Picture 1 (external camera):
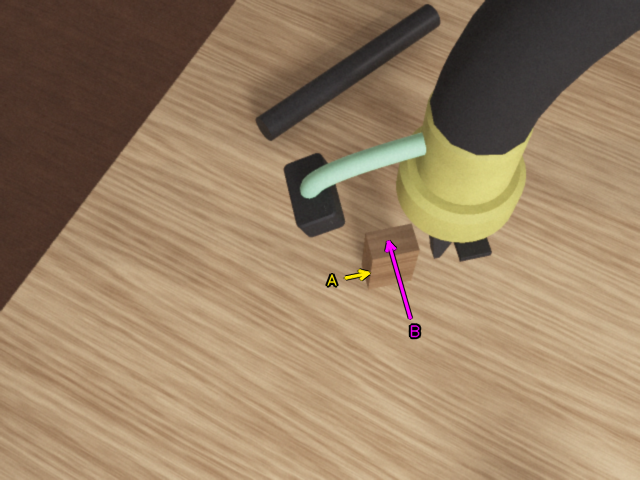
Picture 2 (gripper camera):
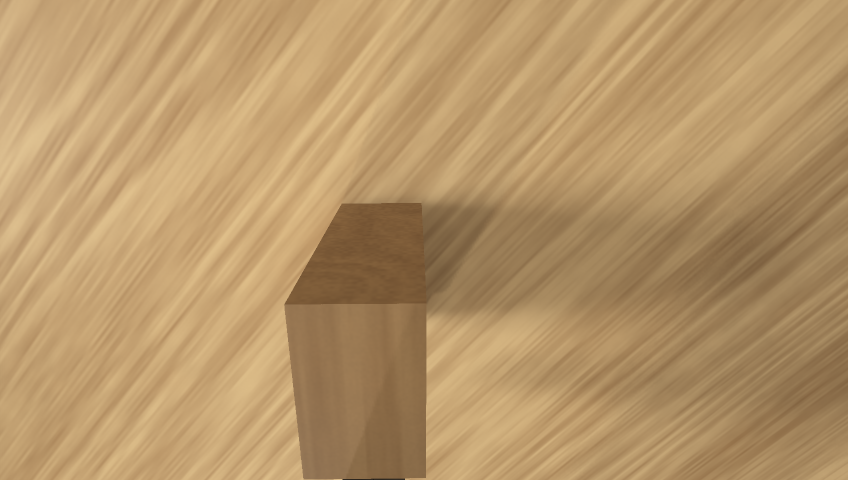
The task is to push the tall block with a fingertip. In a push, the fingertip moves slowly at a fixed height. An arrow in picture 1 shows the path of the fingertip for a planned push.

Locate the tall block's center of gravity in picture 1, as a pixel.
(389, 257)

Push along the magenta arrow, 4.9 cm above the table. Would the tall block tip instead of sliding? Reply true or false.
true
